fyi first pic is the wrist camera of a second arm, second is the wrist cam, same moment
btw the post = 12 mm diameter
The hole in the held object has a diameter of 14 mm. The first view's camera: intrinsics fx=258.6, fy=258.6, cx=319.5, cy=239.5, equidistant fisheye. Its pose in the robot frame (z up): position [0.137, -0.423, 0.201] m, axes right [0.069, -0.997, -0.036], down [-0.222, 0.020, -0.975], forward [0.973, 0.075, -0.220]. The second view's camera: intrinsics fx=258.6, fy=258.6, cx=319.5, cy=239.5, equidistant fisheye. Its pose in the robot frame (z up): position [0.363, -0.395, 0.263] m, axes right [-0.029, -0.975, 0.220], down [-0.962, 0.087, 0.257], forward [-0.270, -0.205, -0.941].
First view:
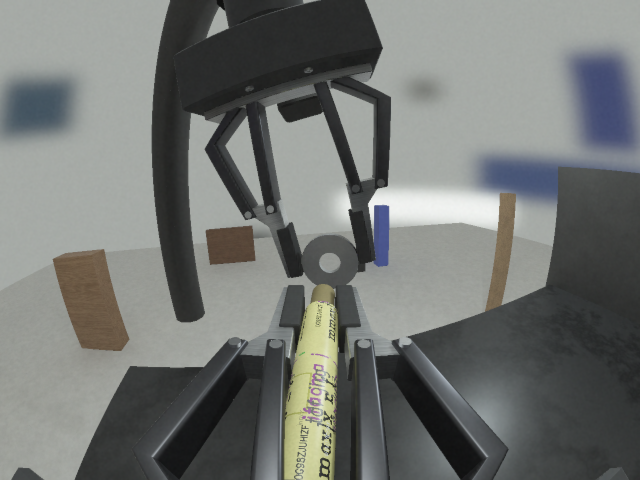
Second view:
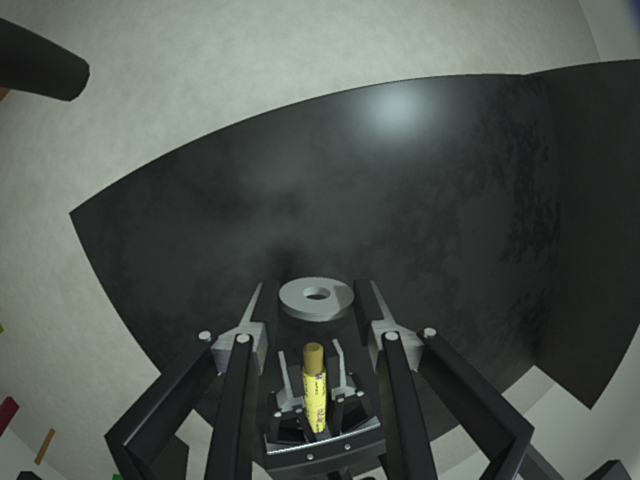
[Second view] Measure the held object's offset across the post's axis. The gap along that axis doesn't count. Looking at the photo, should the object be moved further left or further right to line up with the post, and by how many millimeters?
Further left, 3 mm
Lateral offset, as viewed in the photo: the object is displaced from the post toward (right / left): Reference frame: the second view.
Right
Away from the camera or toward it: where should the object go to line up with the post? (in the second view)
Away from it
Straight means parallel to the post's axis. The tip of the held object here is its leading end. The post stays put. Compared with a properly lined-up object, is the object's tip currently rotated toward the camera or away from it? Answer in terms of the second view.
The tip is rotated 4° toward the camera.
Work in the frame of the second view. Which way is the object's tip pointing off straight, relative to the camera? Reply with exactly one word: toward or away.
toward
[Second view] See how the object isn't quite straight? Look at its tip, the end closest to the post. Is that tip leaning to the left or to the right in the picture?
Left
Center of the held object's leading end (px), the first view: (329, 262)
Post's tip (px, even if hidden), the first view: (323, 292)
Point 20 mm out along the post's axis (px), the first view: (325, 275)
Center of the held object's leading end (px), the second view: (316, 300)
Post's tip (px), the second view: (312, 346)
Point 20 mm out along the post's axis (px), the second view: (312, 321)
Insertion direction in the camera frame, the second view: [0.01, 0.93, 0.36]
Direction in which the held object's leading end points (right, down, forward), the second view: [-0.03, 0.96, 0.29]
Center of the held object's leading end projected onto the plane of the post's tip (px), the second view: (317, 348)
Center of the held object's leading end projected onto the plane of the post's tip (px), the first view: (327, 289)
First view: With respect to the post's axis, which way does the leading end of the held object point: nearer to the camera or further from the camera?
Nearer
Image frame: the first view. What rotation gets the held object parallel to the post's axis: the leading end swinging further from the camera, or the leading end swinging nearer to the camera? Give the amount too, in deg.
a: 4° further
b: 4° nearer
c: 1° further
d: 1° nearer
a
